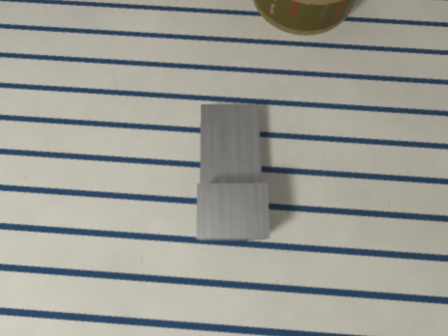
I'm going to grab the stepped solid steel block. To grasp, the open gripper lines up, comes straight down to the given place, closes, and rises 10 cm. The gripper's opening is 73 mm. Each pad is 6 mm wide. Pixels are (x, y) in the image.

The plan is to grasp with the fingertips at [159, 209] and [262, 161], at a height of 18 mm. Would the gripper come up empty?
Yes.
